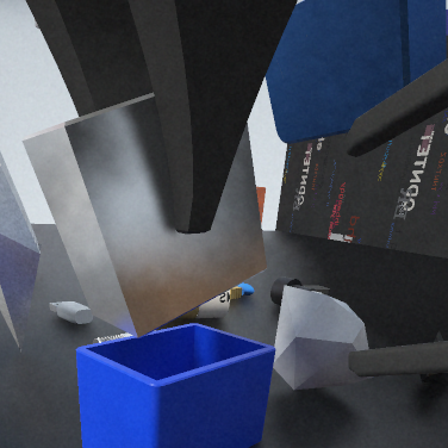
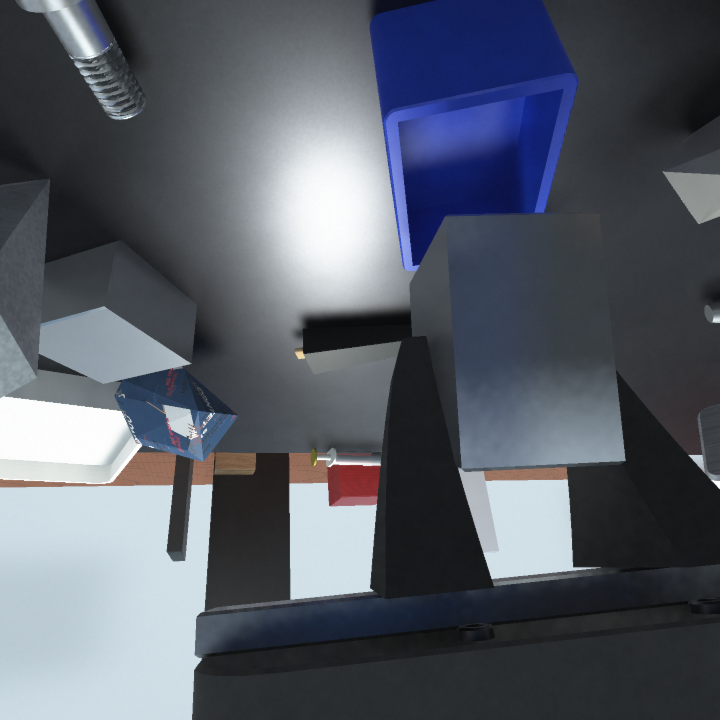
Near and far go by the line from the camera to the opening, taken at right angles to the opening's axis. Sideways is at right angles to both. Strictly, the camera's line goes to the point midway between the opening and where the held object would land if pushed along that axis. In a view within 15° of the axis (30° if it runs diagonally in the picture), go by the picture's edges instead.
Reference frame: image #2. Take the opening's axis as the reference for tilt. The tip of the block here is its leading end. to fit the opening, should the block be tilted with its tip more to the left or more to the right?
left
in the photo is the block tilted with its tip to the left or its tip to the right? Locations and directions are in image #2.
right
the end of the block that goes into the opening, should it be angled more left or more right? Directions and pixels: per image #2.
left
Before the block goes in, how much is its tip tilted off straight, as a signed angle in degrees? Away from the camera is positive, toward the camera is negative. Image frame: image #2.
-17.8°
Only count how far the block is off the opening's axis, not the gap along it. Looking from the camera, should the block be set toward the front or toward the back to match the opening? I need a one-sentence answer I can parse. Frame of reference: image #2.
It should be set toward the front.
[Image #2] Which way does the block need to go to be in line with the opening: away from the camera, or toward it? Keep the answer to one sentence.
It needs to go toward the camera.
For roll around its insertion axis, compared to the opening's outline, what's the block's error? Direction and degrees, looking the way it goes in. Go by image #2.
Clockwise 10.7°
